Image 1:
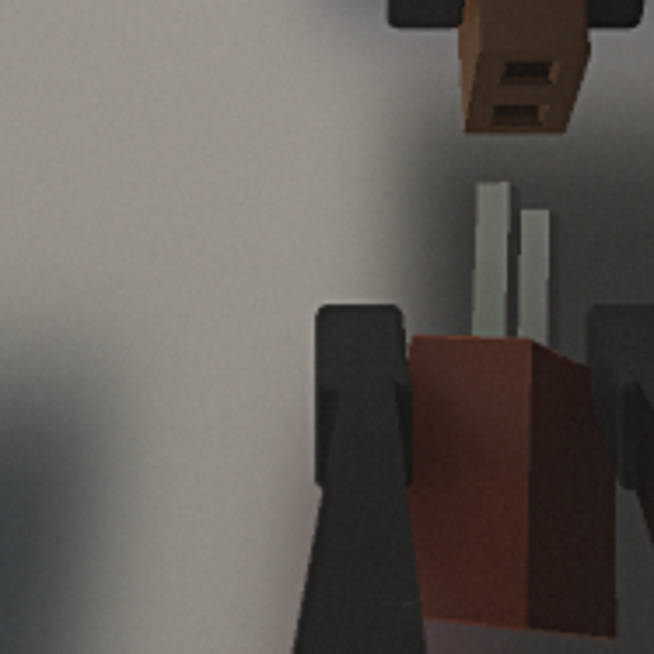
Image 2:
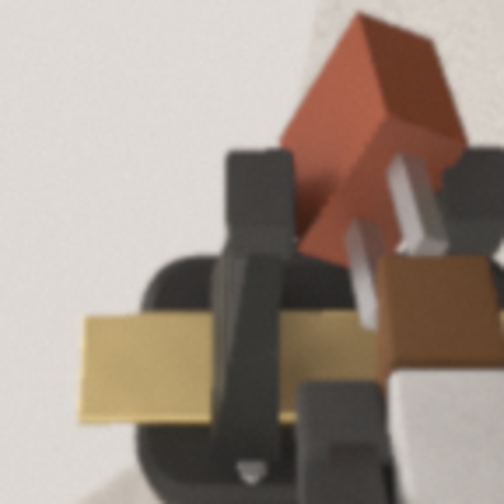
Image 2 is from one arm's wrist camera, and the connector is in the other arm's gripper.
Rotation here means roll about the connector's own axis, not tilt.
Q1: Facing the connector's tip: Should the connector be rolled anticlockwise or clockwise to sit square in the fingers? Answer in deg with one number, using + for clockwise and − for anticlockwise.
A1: -28
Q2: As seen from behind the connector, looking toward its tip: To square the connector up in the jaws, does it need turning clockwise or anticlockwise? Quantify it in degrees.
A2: 28° clockwise
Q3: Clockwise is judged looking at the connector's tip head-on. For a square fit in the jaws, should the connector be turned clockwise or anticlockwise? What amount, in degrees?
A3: 28° anticlockwise
